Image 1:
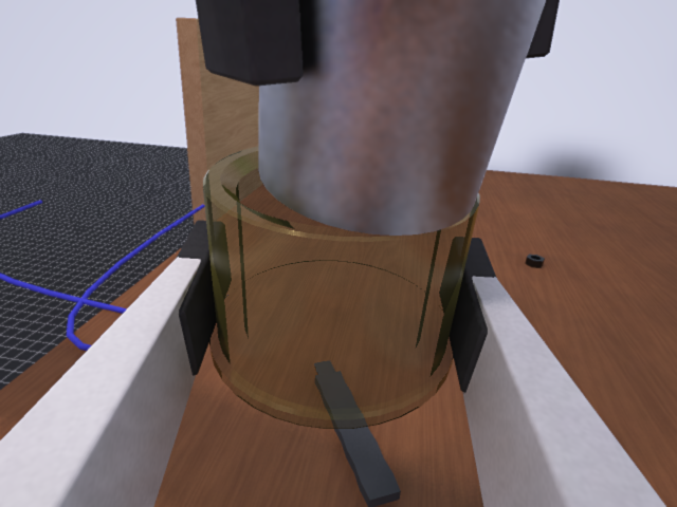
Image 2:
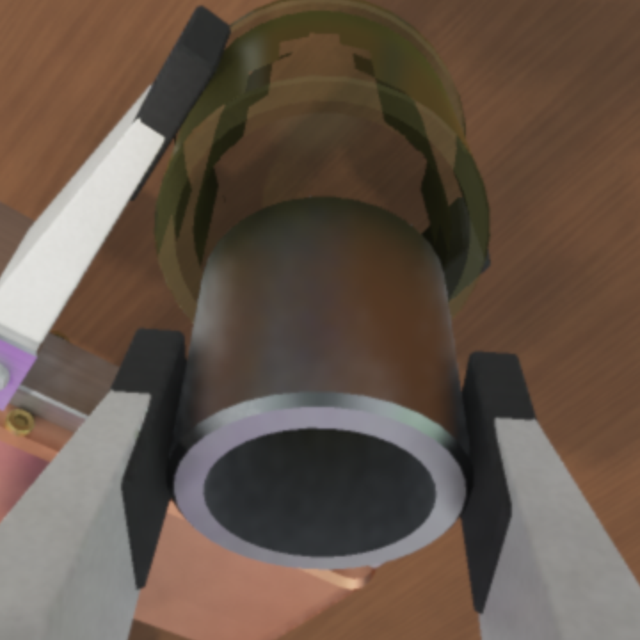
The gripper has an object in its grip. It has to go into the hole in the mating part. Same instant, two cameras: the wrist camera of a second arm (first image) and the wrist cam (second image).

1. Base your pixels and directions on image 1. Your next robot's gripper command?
Swing the object's back end 3.9° to the left and 7.5° further from the camera, pivoting on its leading end. Move the object 4 mm to the left and 5 mm further from the camera. Then push it straight in.
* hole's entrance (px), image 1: x=342, y=176
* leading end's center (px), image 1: x=367, y=173
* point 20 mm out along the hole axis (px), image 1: x=351, y=28
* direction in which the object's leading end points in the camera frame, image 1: [-0.11, 0.79, 0.60]
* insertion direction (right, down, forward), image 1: [-0.06, 0.87, 0.49]
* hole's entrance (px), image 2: x=322, y=249
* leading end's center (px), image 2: x=323, y=299
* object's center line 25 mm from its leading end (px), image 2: x=320, y=464
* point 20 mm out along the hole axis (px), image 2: x=324, y=348
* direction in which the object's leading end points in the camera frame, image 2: [0.02, -0.74, 0.67]
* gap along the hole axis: 2 mm
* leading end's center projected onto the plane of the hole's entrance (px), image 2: x=323, y=289
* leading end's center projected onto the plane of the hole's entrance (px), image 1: x=366, y=188
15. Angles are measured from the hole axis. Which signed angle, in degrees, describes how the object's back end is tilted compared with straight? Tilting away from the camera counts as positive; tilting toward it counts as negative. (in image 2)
+8.2°
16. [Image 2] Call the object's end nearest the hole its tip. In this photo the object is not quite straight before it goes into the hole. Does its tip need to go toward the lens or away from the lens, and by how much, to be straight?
Away from the lens, 8.2°
